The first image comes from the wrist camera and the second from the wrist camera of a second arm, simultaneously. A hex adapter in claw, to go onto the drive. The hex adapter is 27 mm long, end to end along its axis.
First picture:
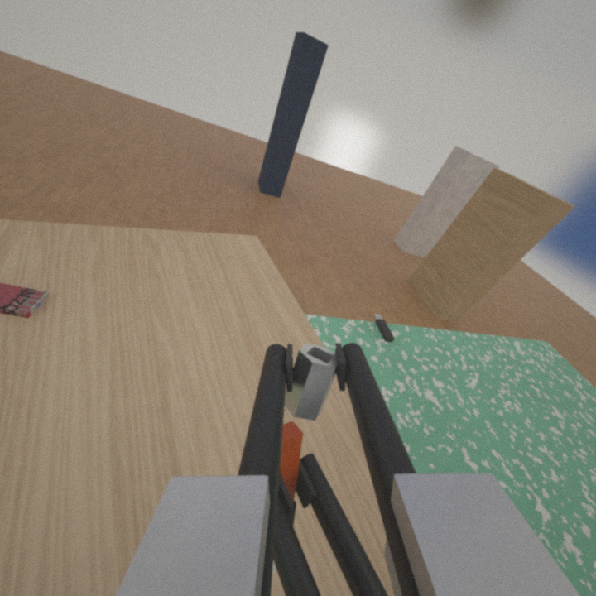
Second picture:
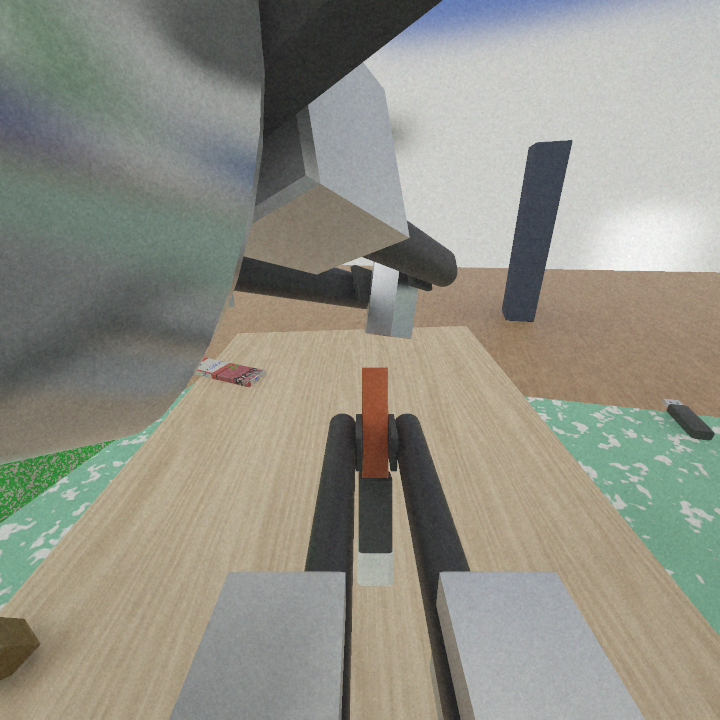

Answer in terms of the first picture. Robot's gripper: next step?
Swing the hex adapter's tail end 10 degrees to the left, pivoting on its leading end. Twist it 33 degrees clockwise, as seen from its tail end. Shift the hex adapter 0.43 cm to the left and 0.20 cm nearer to the camera. Then slide it straight on.
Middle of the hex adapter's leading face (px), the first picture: (302, 406)
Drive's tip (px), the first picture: (289, 430)
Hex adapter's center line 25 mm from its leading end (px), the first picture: (319, 358)
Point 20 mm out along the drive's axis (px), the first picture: (294, 391)
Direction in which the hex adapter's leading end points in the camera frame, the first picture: [-0.28, 0.92, 0.26]
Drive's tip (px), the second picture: (374, 367)
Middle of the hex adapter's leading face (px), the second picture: (386, 336)
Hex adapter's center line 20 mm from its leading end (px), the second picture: (394, 282)
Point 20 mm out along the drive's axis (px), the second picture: (374, 315)
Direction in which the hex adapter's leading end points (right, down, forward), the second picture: [-0.12, 0.99, 0.09]
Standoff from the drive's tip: 1.19 cm
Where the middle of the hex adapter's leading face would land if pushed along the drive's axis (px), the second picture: (387, 367)
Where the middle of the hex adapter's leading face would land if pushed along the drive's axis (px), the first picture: (299, 428)

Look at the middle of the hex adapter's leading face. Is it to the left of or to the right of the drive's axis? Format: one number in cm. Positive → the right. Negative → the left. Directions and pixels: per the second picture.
+0.47

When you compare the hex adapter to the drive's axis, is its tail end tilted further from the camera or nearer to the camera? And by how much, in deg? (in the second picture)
Nearer, 7 degrees

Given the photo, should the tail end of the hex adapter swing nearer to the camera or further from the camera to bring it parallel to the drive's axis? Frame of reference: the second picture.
Further
